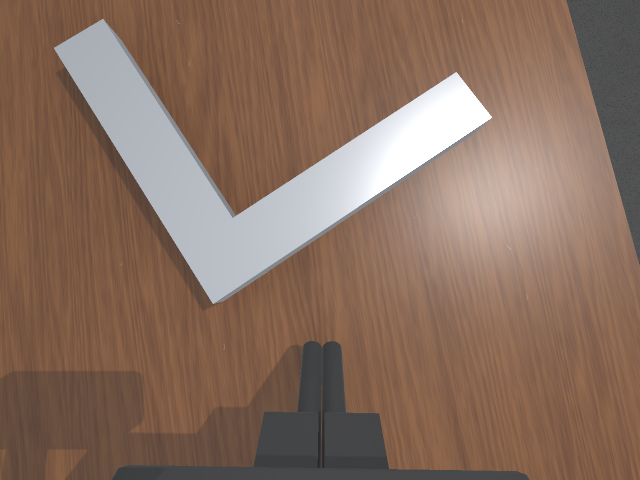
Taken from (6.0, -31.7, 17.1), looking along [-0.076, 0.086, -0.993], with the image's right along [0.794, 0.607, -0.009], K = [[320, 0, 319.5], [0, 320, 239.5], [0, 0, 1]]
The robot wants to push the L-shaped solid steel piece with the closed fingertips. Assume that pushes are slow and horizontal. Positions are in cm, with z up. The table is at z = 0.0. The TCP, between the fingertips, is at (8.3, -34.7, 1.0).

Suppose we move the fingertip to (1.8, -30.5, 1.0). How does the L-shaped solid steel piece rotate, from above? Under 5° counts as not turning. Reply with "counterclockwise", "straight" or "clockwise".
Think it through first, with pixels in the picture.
The push goes from (322, 355) to (270, 208).
In the picture, it goes mostly up.
The center of mass is at (254, 165).
The push's line passes through the center of mass.
Pushing up, through the center of mass, slides it with almost no turn.
Answer: straight

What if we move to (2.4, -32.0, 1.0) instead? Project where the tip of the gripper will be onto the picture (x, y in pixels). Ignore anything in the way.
(262, 238)

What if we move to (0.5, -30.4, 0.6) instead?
(255, 193)
